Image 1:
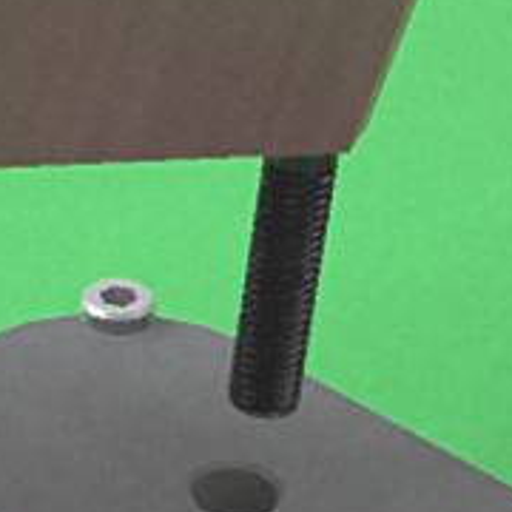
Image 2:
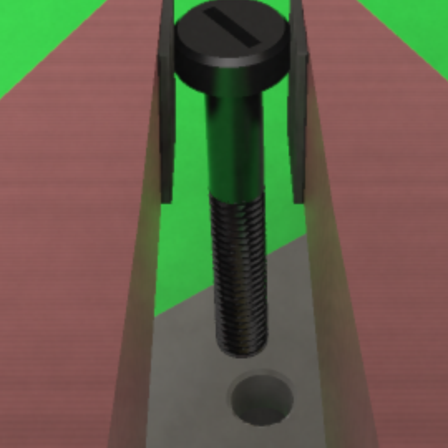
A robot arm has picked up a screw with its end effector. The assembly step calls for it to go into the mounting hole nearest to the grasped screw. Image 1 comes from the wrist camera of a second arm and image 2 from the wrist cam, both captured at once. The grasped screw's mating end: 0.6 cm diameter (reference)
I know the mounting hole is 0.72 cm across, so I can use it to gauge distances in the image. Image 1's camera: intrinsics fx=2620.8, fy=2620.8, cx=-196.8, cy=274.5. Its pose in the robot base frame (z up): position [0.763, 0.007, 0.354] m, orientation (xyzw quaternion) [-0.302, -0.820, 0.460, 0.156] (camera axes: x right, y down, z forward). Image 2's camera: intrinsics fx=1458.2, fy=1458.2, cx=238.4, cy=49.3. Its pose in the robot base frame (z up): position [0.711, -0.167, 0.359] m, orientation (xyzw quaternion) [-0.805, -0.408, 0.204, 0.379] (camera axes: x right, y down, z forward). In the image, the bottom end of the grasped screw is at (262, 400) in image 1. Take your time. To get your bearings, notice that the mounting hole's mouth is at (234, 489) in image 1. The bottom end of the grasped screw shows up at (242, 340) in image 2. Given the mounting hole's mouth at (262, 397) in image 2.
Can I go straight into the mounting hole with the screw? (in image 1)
Not yet. Swing the screw's back end 3 deg left, pivoting on its tip. Move the screw 1.6 mm left and 2.6 mm closer to the camera. Then push it straight in.
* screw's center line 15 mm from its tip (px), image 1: (287, 241)
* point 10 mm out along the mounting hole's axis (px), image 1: (242, 388)
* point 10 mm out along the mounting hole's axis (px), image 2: (261, 340)
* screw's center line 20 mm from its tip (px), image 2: (237, 205)
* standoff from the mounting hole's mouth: 7.3 mm
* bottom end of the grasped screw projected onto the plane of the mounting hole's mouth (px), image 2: (243, 381)
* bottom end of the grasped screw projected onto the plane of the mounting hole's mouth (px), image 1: (256, 472)

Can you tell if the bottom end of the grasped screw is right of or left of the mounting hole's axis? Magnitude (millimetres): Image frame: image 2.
2.1 mm left

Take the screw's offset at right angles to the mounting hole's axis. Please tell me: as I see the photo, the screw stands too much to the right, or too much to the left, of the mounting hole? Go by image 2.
Too much to the left
